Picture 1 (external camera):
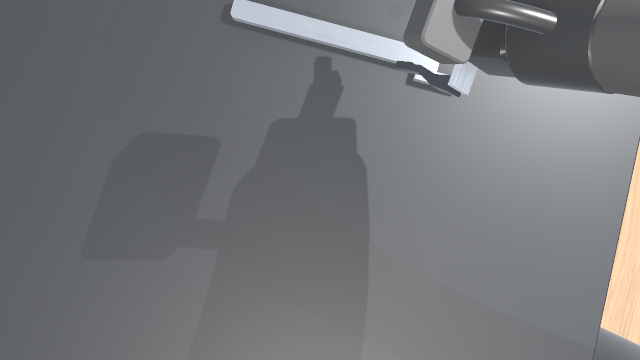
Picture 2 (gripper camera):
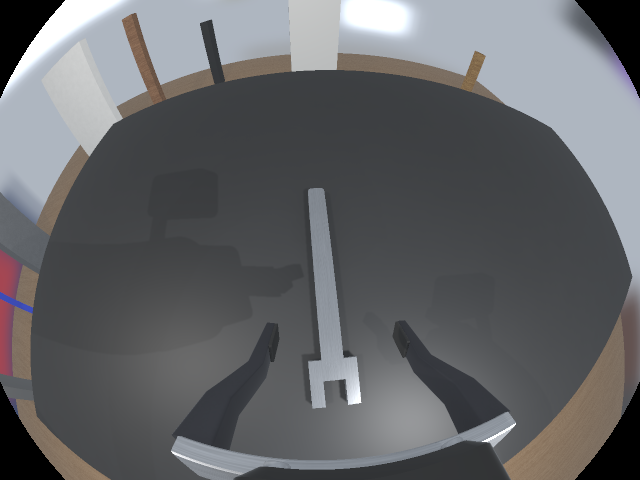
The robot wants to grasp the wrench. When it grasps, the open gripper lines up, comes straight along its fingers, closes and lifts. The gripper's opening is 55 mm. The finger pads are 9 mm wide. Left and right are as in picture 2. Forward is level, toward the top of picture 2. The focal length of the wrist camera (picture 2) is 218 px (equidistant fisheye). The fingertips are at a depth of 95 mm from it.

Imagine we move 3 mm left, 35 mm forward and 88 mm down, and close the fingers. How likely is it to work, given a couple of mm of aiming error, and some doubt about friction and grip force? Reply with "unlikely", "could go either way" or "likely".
could go either way
